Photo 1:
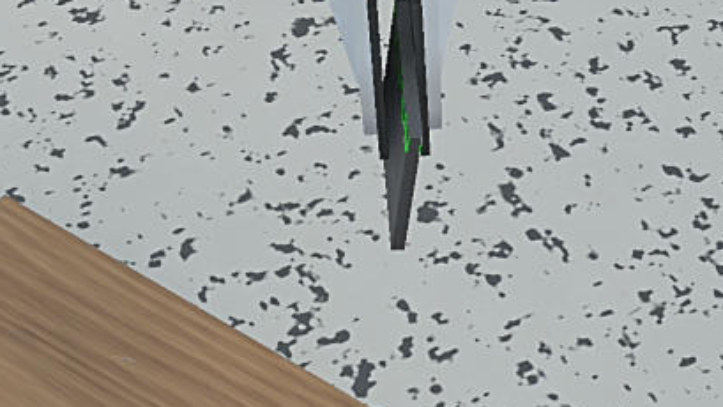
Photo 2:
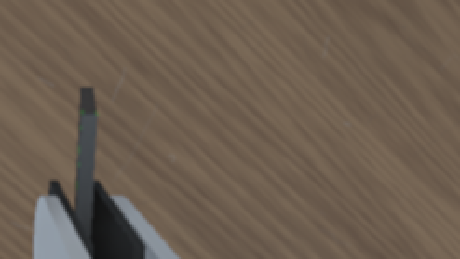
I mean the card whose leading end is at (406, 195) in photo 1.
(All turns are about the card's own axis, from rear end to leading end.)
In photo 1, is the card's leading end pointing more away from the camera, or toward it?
Toward

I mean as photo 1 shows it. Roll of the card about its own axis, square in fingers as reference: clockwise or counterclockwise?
Clockwise

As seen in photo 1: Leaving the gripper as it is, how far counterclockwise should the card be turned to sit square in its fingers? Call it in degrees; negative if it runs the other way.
9

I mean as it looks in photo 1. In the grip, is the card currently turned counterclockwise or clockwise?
Clockwise

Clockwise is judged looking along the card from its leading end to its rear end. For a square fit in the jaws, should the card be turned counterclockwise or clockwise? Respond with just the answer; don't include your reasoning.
Counterclockwise
